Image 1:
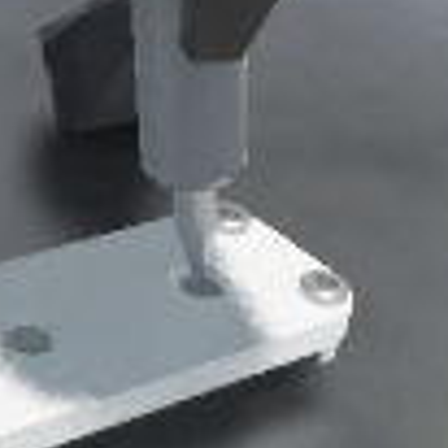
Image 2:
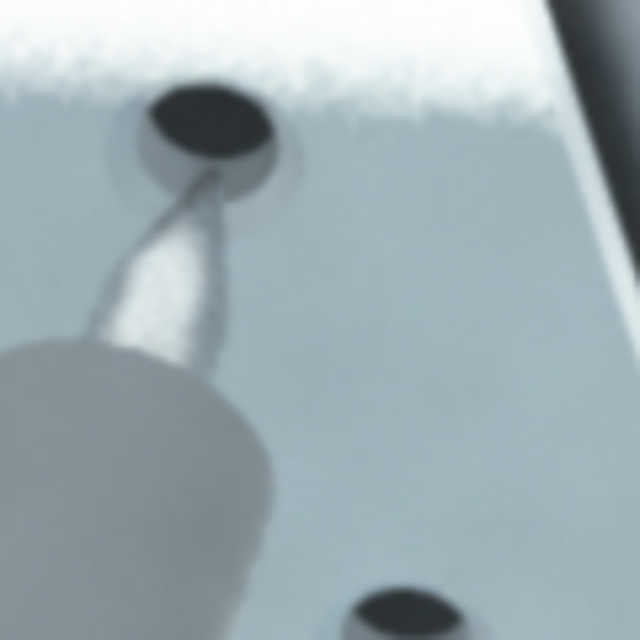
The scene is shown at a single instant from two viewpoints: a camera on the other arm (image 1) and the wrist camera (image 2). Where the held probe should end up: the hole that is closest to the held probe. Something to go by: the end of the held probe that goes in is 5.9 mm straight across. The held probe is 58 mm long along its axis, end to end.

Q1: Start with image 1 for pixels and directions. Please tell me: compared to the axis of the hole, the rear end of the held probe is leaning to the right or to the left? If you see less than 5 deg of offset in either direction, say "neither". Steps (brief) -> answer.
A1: Tip at (198, 281)
30 mm back along its center line: (190, 83)
If it were straight, that would be at (233, 91)
The difference has a component of 44.5 px to the left
At about 7.67 px/mm, that's 44.5 / 7.67 = 5.8 mm
Its rear end leans asin(5.8 / 30) = 11° that way, so its tip points to the right
So: Left
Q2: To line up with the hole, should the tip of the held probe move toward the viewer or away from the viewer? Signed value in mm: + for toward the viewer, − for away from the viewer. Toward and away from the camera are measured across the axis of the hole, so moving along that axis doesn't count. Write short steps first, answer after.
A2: Image 1: tip at (198, 281), hole at (201, 280)
Image 2: tip at (212, 174), hole at (204, 159)
Let g be the gap along the axis, d the offset away from image 1's camera, and s the offset to the right in image 1
s ≈ -0.4 mm
In image 1 it looks -0.1 mm out along the axis: 0.84 g + 0.54 d = -0.1
In image 2 it looks 0.5 mm across the axis (right is positive): -0.96 d + 0.29 s = 0.5
Solving: g = 0.3 mm, d = -0.6 mm
So: -0.6
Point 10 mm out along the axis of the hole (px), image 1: (212, 221)
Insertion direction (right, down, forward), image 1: [-0.06, 0.87, 0.49]
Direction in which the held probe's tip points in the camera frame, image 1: [0.11, 0.91, 0.40]
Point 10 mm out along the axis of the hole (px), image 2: (180, 288)
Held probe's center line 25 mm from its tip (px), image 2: (68, 578)
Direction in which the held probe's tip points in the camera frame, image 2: [0.25, -0.75, 0.61]
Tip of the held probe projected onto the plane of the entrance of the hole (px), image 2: (213, 171)
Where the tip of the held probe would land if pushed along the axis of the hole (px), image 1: (198, 282)
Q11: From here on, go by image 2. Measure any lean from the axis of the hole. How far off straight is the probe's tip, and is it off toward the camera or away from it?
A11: 10°, toward the camera
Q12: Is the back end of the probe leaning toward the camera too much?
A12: No
